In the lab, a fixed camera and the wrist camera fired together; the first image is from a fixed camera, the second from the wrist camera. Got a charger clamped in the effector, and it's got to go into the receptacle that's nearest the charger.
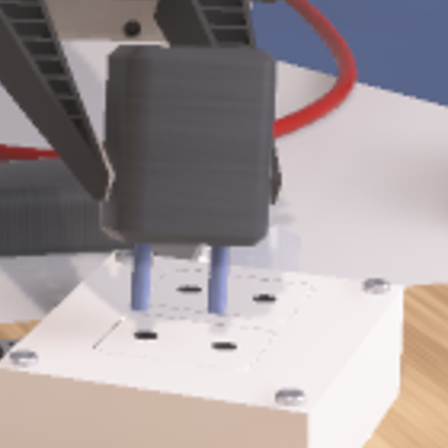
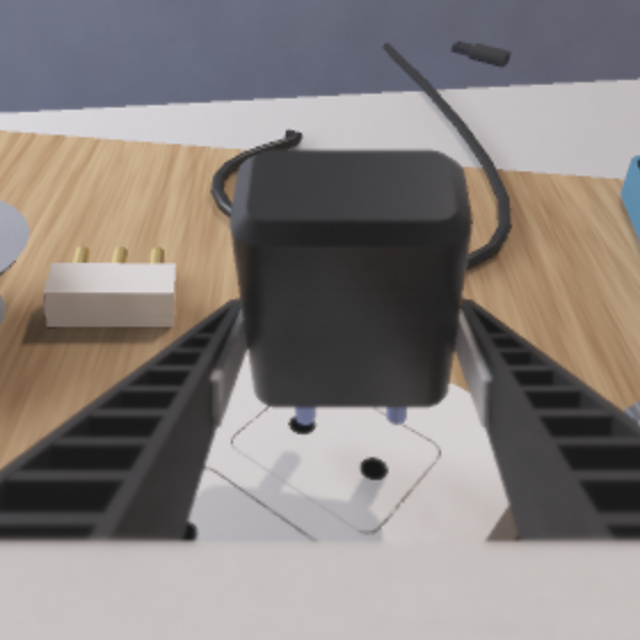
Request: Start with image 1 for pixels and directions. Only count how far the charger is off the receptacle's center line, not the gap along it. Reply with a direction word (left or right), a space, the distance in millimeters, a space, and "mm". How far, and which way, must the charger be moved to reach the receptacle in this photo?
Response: right 1.7 mm

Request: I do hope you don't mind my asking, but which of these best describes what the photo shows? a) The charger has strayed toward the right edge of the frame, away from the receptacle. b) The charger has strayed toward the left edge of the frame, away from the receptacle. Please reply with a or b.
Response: b

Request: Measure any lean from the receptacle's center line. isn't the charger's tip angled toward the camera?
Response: yes

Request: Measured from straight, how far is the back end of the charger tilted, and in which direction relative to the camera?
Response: 14°, away from the camera

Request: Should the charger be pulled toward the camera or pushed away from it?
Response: pushed

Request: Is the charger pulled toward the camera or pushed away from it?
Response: pulled

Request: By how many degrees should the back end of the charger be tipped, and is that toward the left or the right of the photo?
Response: 2°, toward the left.

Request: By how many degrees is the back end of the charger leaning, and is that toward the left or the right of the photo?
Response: 2°, toward the right.
